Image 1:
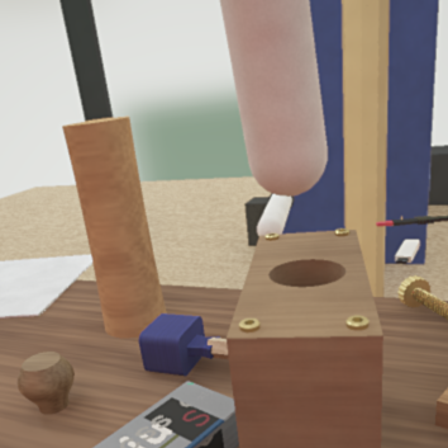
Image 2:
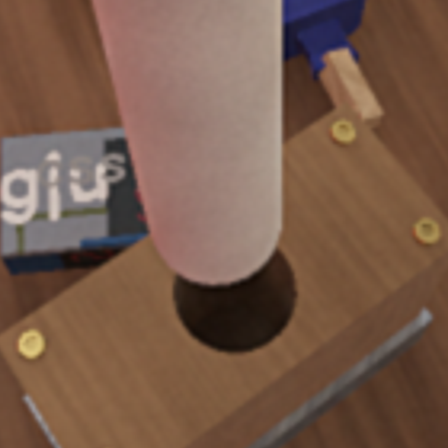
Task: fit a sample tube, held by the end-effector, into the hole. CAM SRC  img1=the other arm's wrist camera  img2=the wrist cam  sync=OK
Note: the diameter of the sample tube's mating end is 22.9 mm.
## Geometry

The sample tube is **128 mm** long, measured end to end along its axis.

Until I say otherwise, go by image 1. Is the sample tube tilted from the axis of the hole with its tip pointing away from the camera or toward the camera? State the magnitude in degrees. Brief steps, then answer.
If it were straight, the sample tube would be seen about 78° from end-on
It's seen about 79° from end-on
Its top leans 79 - 78 = 1° away from the camera, so its tip points toward the camera
Answer: toward, 1 degree

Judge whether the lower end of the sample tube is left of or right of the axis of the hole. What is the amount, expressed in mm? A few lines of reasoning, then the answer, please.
Tip at [293, 194], hole at [306, 272]
Gap along the axis ≈ 26.1 mm
Pushed straight in, it lands at [297, 274]
Its miss has a component of 9.1 px left
Scale that way ≈ 3.13 px/mm
Offset = 9.1 / 3.13 = 2.9 mm
Answer: left, 2.9 mm

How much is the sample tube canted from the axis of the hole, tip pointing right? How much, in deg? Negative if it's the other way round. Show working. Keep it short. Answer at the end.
Tip at [293, 194]
30 mm back along its center line: [277, 89]
If it were straight, that would be at [287, 87]
The difference has a component of 10.2 px left
At about 3.63 px/mm, that's 10.2 / 3.63 = 2.8 mm
Its top leans asin(2.8 / 30) = 5° that way, so its tip points right
Answer: 5
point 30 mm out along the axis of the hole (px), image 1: [302, 179]
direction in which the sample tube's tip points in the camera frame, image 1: [0.21, 0.91, 0.36]
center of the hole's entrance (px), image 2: [234, 290]
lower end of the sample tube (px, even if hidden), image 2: [218, 242]
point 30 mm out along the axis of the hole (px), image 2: [236, 241]
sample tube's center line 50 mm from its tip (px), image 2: [201, 100]
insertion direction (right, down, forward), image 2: [0.00, 0.49, 0.87]
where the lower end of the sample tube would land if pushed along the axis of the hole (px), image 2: [219, 284]

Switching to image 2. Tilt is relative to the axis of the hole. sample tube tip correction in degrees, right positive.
-3

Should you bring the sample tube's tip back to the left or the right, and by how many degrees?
The left, 3°

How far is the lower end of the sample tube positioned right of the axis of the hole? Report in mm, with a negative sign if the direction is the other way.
-3.1

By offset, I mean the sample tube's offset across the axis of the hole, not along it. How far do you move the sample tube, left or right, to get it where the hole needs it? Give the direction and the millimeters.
3.1 mm right
